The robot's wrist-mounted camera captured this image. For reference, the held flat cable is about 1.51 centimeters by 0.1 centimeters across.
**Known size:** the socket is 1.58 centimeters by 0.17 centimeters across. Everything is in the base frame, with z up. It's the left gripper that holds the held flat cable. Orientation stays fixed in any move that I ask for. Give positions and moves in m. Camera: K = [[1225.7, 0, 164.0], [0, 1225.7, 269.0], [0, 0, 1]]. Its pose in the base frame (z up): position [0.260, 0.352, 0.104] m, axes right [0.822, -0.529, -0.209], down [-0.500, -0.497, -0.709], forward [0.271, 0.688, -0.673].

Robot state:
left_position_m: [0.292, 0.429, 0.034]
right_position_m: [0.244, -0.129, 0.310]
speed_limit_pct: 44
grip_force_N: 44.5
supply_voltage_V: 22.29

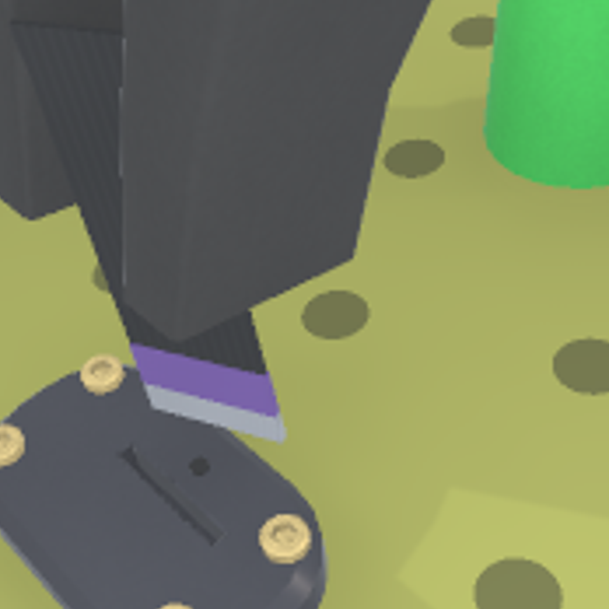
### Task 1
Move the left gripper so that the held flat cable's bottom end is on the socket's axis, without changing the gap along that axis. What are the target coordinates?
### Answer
[0.284, 0.427, 0.034]
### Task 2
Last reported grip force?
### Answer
44.5 N
